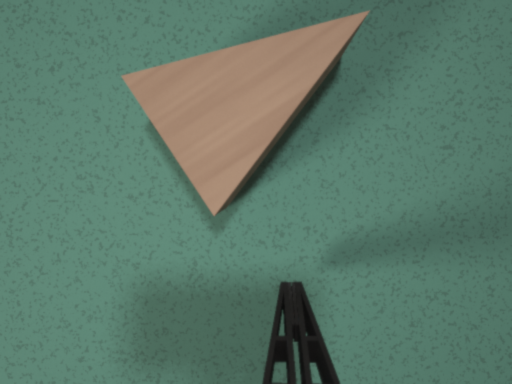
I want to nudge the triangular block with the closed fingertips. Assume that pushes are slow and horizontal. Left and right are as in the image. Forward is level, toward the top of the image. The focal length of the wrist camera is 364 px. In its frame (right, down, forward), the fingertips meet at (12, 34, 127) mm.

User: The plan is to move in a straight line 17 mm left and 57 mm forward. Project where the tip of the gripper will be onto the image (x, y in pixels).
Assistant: (241, 126)

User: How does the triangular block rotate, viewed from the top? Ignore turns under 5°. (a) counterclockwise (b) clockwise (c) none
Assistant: b
